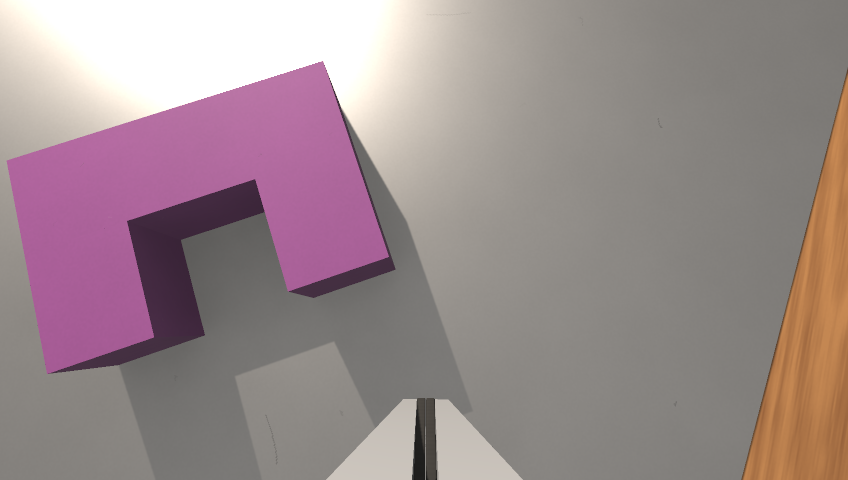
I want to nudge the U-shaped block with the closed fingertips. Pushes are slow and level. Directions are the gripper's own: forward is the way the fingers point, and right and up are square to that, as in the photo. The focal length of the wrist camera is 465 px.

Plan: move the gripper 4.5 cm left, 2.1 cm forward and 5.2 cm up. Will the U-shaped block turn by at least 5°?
Yes.
